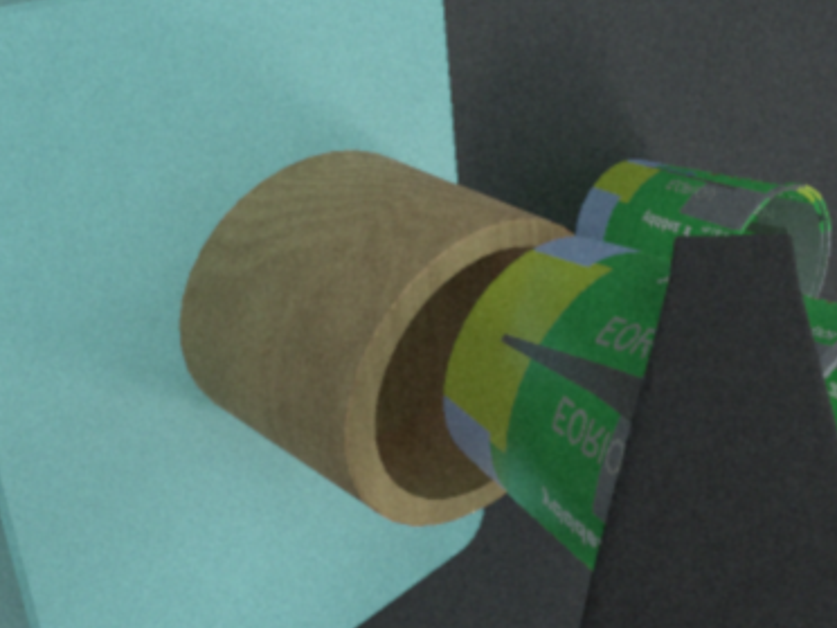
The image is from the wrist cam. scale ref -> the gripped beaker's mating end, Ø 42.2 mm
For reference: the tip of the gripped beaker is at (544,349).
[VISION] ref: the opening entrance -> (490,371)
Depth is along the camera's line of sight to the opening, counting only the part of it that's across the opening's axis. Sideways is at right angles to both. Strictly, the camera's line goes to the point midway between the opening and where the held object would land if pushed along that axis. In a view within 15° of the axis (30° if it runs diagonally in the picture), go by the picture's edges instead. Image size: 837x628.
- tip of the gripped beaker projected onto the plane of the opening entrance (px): (534,344)
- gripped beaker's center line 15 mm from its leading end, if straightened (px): (605,379)

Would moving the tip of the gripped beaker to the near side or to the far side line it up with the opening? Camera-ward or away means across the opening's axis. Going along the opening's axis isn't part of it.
near side
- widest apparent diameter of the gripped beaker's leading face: 250 px
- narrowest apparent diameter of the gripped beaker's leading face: 150 px

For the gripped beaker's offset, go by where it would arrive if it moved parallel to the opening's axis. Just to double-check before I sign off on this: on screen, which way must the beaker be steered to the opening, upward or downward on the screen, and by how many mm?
Downward, 7.2 mm

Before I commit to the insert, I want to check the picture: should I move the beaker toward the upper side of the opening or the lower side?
Move it toward the lower side in the picture.
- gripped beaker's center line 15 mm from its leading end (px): (604,381)
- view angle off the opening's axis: 48.8 degrees
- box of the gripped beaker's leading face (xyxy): [444, 237, 627, 463]
